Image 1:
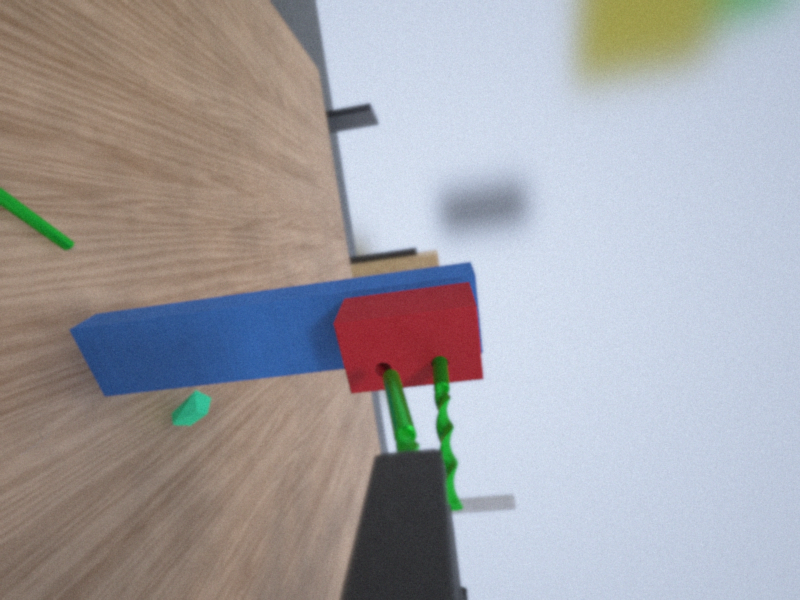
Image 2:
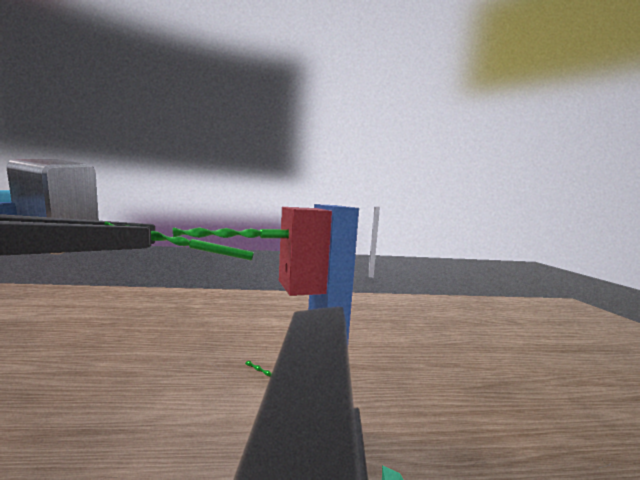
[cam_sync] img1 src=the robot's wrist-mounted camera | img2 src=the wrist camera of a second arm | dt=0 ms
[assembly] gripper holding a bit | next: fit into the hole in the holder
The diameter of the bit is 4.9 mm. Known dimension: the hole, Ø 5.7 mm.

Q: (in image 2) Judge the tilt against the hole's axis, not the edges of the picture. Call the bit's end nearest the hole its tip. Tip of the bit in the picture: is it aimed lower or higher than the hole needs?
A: lower
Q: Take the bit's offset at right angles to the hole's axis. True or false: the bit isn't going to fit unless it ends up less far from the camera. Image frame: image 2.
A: True
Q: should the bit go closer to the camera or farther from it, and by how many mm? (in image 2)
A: closer to the camera, 6.5 mm
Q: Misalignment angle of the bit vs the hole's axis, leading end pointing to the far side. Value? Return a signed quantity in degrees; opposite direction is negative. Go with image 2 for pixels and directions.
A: -8
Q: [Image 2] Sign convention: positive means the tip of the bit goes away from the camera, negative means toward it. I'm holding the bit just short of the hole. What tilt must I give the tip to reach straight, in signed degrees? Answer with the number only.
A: 8
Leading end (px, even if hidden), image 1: (390,377)
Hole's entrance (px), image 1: (383,369)
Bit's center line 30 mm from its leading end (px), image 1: (404,430)
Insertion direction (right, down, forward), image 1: [0.04, -0.39, 0.92]
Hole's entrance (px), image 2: (286,268)
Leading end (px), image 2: (253,256)
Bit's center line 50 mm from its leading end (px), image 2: (154,235)
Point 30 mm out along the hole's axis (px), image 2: (228,269)
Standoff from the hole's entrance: 16.9 mm
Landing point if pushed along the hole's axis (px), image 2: (283,256)
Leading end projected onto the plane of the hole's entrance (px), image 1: (394,347)
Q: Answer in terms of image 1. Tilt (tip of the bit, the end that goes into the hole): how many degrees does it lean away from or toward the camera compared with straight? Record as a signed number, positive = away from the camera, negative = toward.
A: 13°
